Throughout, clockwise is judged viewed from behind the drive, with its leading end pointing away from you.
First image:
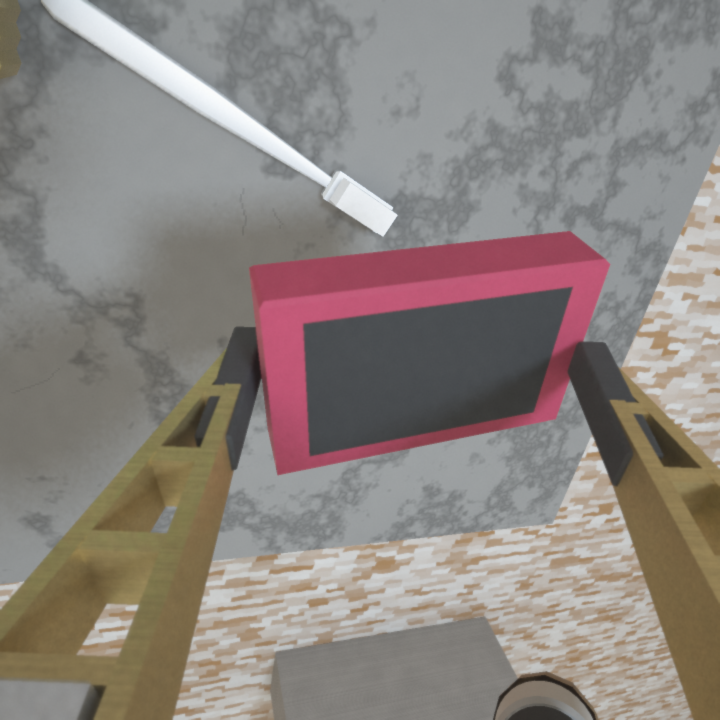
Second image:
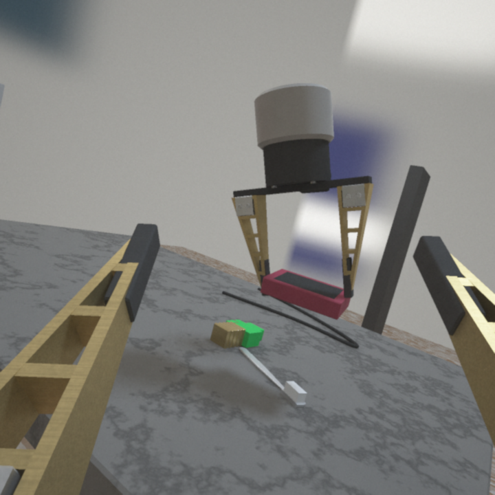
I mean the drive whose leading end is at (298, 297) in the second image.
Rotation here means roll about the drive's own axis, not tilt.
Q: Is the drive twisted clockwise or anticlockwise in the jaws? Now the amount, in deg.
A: anticlockwise, 18 deg
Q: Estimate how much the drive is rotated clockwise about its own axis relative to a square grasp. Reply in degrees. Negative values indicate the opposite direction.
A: -18
